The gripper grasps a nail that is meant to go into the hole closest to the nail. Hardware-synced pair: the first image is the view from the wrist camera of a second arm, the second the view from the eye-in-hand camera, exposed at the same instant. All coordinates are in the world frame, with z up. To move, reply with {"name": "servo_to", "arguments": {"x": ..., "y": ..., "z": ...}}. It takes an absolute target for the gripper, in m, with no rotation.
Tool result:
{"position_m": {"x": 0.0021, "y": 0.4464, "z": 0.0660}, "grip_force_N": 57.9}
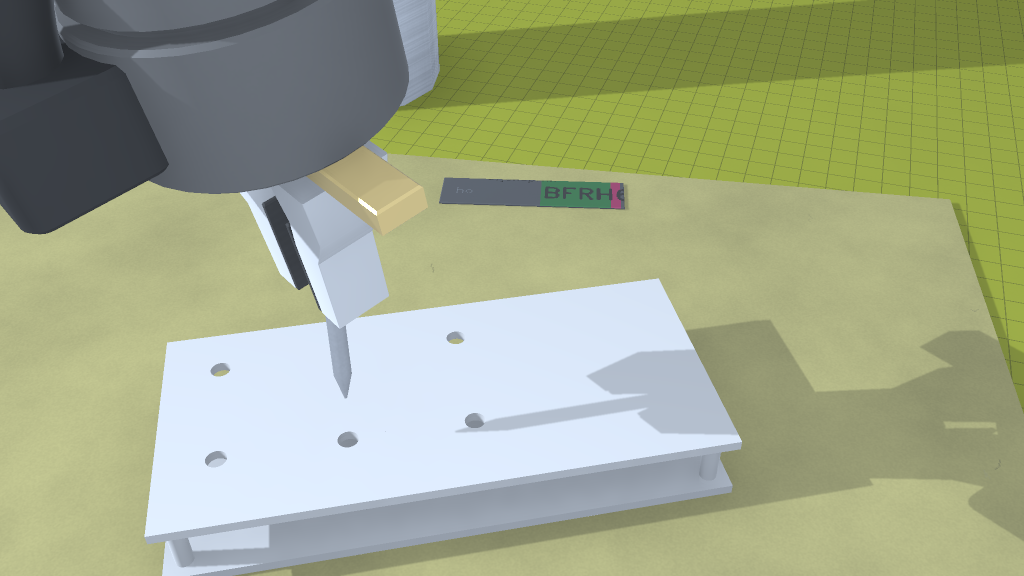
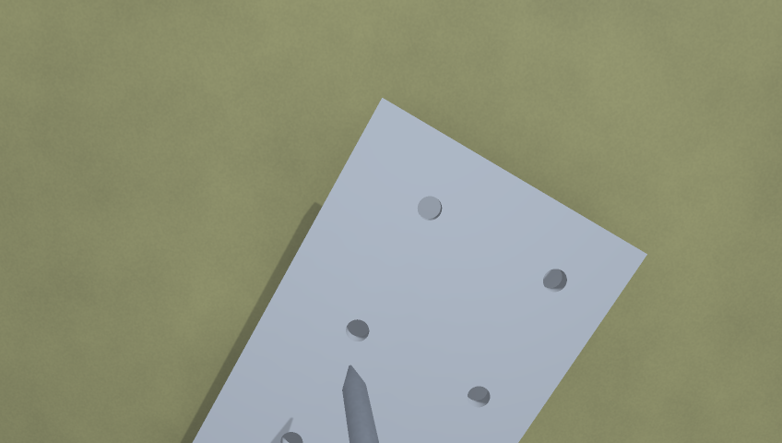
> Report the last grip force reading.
57.9 N

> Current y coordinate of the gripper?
0.4464 m

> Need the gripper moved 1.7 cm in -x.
{"name": "servo_to", "arguments": {"x": -0.0149, "y": 0.4464, "z": 0.0660}}
